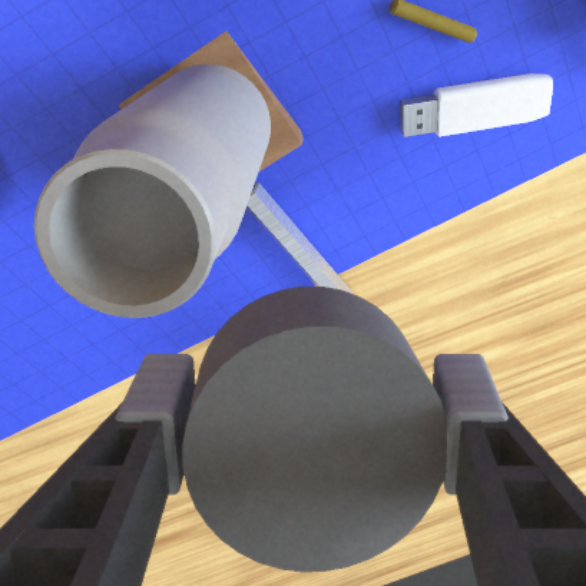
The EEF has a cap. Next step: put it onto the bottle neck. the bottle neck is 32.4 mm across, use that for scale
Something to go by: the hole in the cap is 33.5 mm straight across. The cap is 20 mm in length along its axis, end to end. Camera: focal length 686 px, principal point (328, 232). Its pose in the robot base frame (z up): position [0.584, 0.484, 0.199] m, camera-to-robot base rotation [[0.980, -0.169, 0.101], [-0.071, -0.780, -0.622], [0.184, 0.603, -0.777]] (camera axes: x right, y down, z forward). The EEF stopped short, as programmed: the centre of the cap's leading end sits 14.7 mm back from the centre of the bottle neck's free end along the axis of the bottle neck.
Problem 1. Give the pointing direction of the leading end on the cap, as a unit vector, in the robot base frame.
[0.04, -0.45, -0.89]
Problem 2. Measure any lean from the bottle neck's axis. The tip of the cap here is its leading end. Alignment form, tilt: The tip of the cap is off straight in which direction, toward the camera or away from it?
The tip is off straight by 11° away from the camera.
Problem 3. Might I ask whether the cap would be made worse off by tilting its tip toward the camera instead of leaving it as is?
No
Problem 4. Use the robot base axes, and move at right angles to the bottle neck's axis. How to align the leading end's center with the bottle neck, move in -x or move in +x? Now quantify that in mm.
-x, 29.6 mm
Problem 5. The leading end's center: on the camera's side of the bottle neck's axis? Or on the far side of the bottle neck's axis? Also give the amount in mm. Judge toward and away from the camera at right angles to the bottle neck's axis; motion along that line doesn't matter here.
Far side, 9.9 mm
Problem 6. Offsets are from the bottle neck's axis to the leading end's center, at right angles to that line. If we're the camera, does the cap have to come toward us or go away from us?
toward us
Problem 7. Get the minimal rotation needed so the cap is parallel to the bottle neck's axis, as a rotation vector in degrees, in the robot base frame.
[9, -6, 3]
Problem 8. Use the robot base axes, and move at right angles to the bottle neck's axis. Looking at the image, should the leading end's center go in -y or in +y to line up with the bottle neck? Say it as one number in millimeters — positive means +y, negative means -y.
23.5
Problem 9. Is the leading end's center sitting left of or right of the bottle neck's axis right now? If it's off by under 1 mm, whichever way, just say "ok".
Right
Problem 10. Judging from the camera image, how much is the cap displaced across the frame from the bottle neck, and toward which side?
38.6 mm toward the right
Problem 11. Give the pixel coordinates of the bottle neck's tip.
(124, 238)
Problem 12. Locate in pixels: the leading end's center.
(308, 392)
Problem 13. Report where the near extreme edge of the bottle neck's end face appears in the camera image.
(145, 159)
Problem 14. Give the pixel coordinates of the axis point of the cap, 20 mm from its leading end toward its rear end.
(317, 452)
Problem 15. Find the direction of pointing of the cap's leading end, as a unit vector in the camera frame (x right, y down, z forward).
[-0.09, -0.20, 0.98]
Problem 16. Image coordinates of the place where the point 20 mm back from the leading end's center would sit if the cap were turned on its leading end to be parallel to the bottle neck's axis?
(305, 473)
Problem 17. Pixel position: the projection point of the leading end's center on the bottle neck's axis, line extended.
(98, 272)
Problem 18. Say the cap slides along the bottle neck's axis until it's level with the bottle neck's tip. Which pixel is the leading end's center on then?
(310, 348)
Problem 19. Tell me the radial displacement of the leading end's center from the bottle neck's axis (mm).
39.8 mm
